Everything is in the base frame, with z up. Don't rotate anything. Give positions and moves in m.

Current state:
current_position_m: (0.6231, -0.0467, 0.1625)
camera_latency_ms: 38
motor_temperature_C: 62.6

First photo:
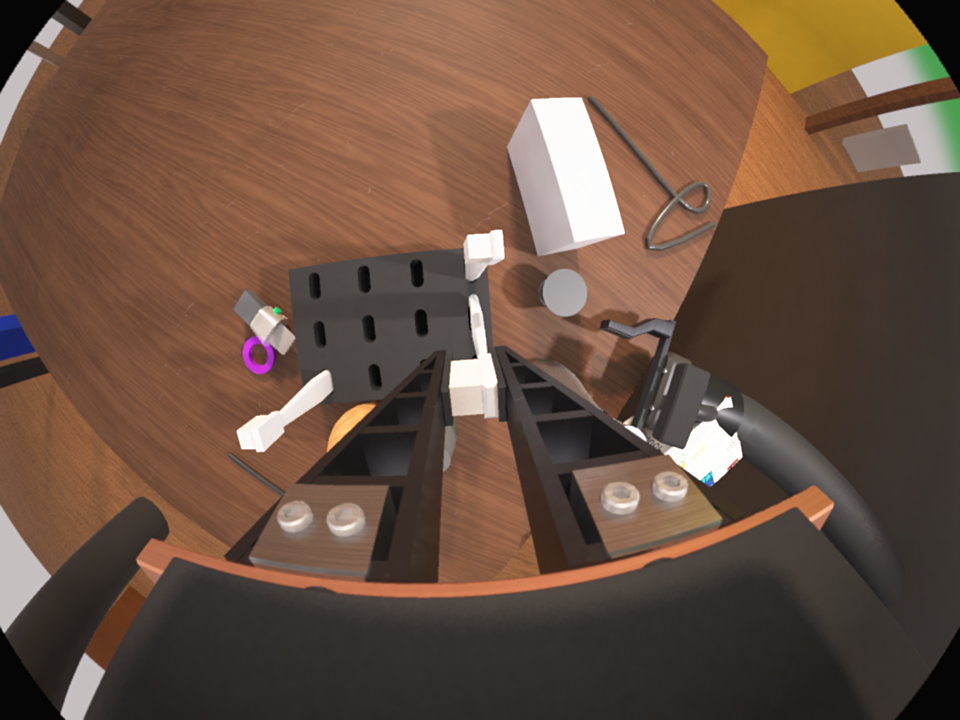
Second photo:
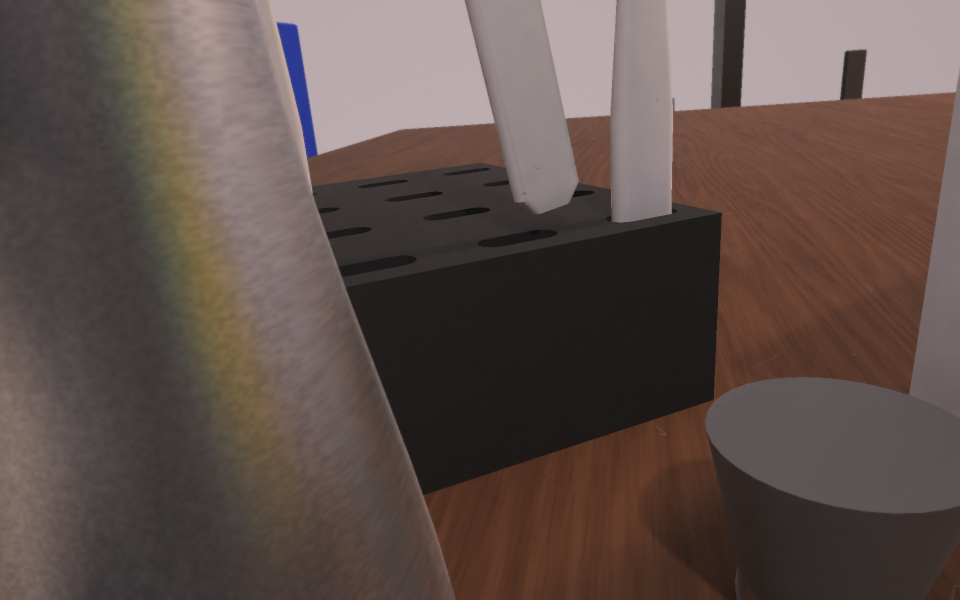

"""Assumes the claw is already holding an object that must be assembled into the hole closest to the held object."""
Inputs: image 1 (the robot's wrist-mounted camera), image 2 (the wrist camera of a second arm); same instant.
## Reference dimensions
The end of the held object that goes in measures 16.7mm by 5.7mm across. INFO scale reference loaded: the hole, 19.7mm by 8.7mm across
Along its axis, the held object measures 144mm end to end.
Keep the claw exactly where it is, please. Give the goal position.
(0.6231, -0.0467, 0.1625)
